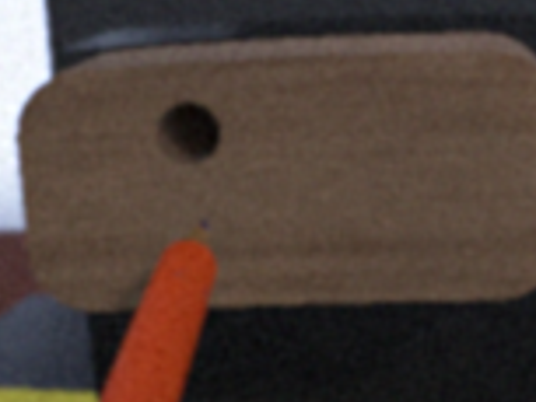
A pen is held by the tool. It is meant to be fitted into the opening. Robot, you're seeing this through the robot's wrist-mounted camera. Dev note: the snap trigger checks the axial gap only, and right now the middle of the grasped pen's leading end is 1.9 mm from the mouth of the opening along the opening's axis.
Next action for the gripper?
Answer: Swing the pen's tail end 2° left and 6° up in the image, pivoting on its leading end. Move the pen 2 mm left and 13 mm up in the image. Then slide it straight in.
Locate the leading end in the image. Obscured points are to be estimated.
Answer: (204, 223)
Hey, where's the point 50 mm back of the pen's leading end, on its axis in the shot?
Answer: (149, 374)
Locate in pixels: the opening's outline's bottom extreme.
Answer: (190, 164)
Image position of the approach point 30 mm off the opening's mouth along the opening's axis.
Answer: (144, 174)
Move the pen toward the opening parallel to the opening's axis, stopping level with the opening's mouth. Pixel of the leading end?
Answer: (206, 220)
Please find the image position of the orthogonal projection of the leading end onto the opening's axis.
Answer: (186, 135)
